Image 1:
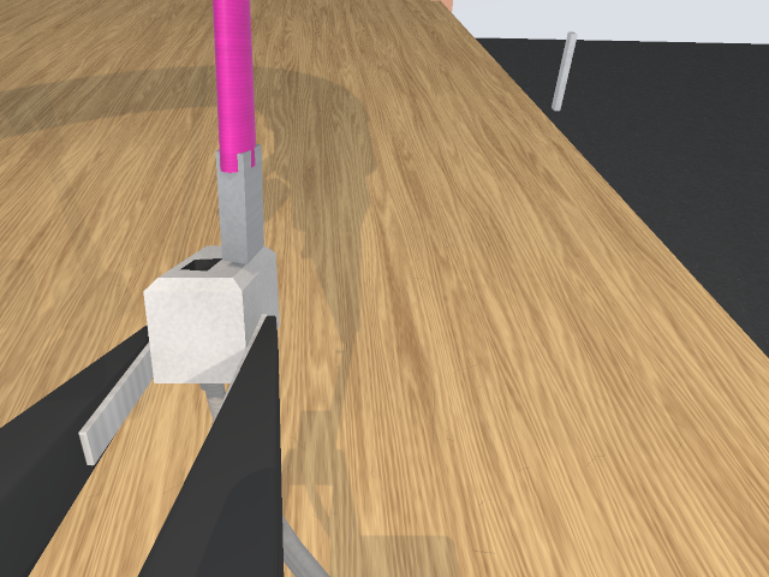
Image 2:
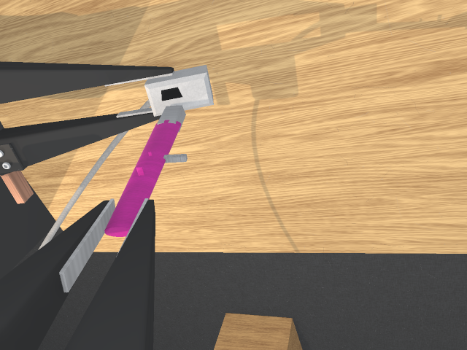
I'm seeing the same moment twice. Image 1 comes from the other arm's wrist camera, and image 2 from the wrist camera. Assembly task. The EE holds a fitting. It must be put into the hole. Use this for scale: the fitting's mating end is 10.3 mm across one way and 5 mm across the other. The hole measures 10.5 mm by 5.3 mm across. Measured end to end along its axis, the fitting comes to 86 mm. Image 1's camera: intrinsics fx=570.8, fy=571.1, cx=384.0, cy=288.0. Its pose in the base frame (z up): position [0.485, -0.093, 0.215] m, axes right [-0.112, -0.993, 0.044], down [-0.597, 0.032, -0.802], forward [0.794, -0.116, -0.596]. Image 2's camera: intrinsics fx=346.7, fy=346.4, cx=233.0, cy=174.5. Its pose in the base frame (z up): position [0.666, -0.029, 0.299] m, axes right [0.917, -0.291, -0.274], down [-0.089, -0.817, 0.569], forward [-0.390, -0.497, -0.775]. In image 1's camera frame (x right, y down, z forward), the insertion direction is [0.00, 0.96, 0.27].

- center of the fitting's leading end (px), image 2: [175, 110]
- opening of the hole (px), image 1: [201, 264]
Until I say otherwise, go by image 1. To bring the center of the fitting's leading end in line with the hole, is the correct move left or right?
left
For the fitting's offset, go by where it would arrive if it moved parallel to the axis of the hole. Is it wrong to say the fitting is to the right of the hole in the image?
No
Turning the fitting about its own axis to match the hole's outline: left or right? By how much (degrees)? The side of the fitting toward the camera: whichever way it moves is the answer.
right, 5 degrees
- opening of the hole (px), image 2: [170, 93]
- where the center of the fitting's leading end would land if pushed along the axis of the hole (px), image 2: [175, 108]
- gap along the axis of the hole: 1.9 mm
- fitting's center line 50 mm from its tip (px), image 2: [149, 165]
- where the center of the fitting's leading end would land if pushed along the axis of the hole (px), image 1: [243, 264]
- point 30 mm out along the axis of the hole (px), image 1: [186, 94]
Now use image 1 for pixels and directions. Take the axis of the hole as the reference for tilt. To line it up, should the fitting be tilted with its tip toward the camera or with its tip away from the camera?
Tilt it 9° with its tip toward the camera.
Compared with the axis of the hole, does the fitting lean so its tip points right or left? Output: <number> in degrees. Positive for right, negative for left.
-1
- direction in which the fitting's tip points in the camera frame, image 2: [0.05, -0.57, 0.82]
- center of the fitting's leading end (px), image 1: [243, 254]
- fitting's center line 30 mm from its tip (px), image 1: [235, 82]
